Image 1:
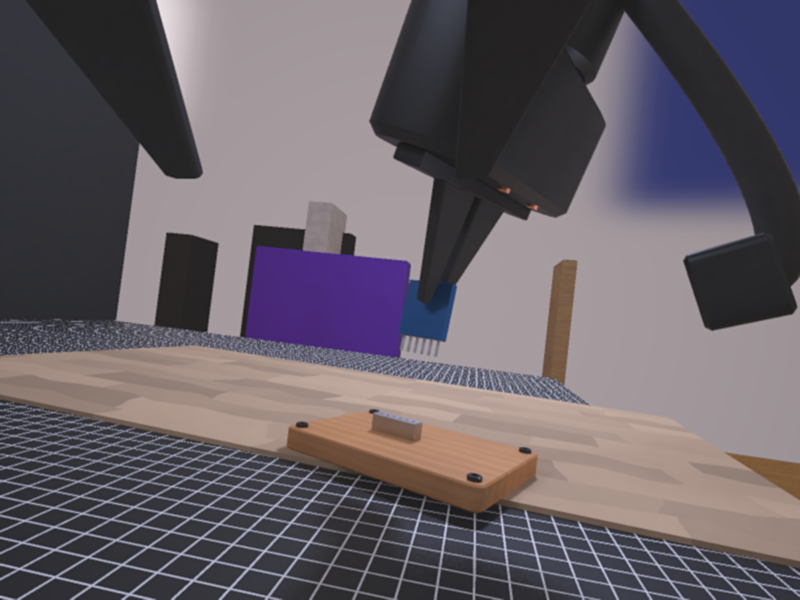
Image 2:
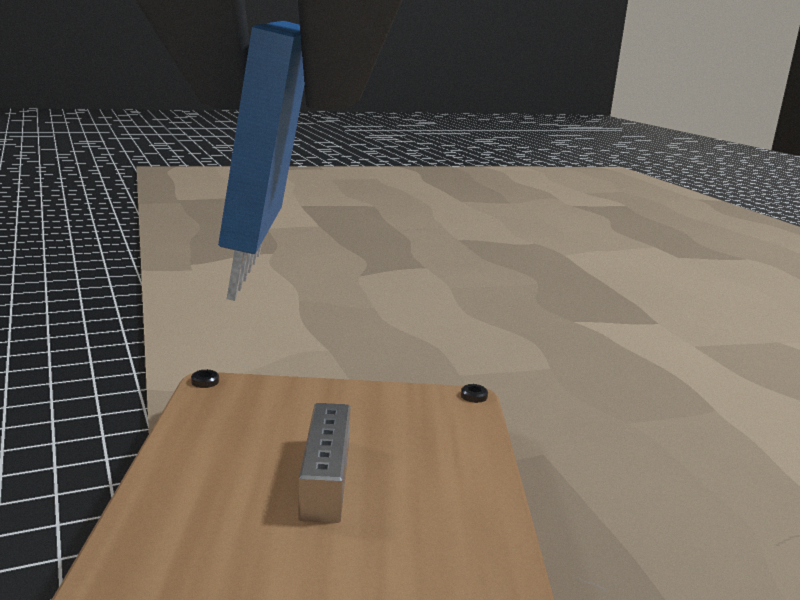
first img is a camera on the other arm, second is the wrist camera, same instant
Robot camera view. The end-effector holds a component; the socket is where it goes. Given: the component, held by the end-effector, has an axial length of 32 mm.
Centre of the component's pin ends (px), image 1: [417, 353]
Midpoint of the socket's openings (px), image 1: [397, 417]
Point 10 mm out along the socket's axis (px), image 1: [400, 396]
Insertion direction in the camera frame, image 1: [-0.12, 0.99, -0.03]
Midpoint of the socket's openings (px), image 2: [327, 436]
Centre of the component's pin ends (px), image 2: [244, 275]
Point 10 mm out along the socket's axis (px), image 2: [329, 382]
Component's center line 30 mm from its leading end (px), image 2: [283, 46]
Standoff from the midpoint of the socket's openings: 0.0321 m
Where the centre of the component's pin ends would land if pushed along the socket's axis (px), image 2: [246, 479]
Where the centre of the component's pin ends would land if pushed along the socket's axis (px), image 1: [409, 426]
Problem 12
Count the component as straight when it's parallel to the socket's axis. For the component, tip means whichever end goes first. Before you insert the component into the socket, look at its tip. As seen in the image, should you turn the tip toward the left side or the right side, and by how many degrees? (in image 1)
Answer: The right side, 6 degrees
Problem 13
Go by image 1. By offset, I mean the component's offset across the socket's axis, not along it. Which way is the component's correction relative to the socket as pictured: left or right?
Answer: Left
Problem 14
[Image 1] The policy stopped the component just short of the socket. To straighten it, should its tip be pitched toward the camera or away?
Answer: Its tip should be pitched away from the camera.
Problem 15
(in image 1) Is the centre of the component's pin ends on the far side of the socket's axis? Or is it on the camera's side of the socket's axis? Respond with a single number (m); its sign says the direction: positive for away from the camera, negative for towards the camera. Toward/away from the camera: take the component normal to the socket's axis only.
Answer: -0.0163
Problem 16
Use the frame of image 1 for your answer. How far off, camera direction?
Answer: 16.3 mm too close to the camera.
